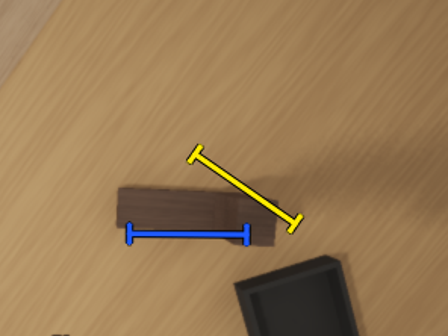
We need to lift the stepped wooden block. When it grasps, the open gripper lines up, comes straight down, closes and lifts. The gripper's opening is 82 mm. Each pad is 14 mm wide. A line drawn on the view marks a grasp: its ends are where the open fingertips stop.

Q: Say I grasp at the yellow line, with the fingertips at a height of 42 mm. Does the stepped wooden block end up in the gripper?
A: No.
